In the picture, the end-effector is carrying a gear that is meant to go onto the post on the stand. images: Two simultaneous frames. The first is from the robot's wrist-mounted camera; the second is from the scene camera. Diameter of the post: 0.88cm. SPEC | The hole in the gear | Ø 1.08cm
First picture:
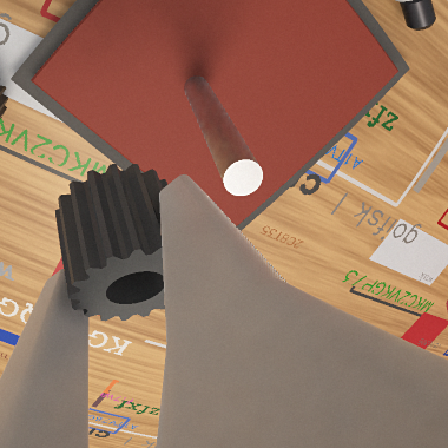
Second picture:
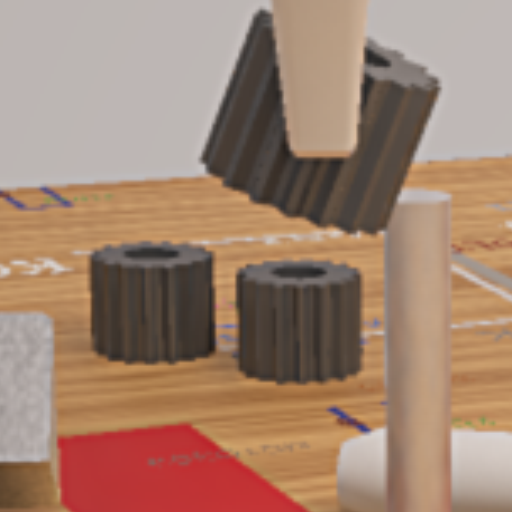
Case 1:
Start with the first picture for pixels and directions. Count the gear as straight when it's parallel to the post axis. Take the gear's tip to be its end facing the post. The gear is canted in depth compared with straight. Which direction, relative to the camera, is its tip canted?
Toward the camera
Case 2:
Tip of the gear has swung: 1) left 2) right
1
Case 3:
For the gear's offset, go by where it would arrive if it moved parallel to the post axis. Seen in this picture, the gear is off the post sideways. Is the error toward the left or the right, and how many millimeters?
Toward the left, 27.6 mm
